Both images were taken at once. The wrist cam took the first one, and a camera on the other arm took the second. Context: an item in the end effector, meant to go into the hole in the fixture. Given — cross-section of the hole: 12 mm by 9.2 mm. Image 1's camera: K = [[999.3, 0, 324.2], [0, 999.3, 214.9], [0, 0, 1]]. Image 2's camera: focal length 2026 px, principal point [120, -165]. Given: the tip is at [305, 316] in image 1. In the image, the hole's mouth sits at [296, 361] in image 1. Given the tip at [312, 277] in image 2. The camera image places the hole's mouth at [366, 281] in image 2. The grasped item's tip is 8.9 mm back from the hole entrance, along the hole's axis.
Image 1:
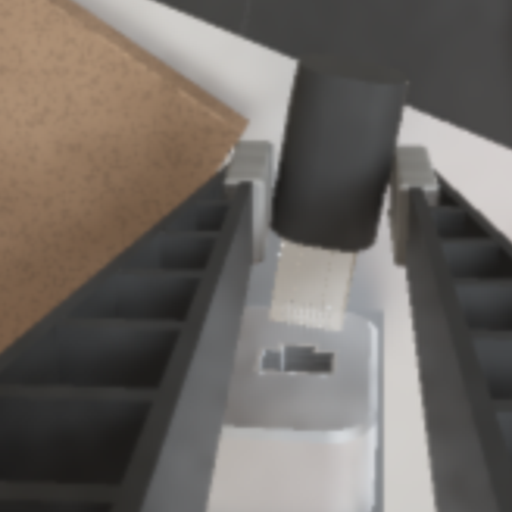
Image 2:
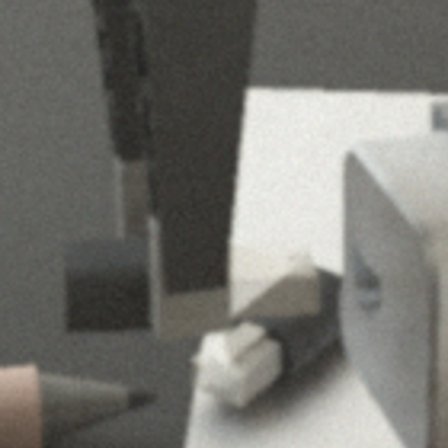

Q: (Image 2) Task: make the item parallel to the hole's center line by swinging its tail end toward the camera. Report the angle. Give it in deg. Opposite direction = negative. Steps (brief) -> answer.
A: If it were straight, the item would be seen about 74° from end-on
It's seen about 80° from end-on
Its tail end leans 80 - 74 = 6° away from the camera, so its tip points toward the camera
So: 6
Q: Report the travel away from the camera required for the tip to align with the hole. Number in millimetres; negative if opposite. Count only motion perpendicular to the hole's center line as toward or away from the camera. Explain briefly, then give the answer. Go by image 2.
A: Image 2: tip at [312, 277], hole at [366, 281]
Image 1: tip at [305, 316], hole at [296, 361]
Let g be the gap along the axis, d the offset away from image 2's camera, and s the offset downward in image 2
s ≈ -1.9 mm
In image 2 it looks 8.7 mm out along the axis: 0.95 g + 0.3 d = 8.7
In image 1 it looks 1.3 mm across the axis (right is positive): 0.89 d - 0.45 s = 1.3
Solving: g = 9.0 mm, d = 0.5 mm
So: -0.5
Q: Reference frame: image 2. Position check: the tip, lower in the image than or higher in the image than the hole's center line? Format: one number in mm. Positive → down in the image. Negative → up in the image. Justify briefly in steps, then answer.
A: Tip at [312, 277], hole at [366, 281]
Gap along the axis ≈ 8.9 mm
Pushed straight in, it lands at [363, 270]
Its miss has a component of 11.4 px up in the image
Scale that way ≈ 6.17 px/mm
Offset = 11.4 / 6.17 = 1.8 mm
So: -1.8
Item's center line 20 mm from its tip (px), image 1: [327, 203]
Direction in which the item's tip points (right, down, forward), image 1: [-0.17, 0.91, 0.38]
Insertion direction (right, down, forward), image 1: [-0.03, 0.94, 0.34]
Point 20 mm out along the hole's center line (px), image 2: [250, 298]
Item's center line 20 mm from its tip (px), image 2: [192, 281]
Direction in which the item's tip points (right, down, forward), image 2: [1.00, -0.02, 0.08]
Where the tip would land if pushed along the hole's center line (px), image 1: [304, 365]
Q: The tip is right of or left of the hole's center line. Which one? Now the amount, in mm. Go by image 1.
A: 1.3 mm right
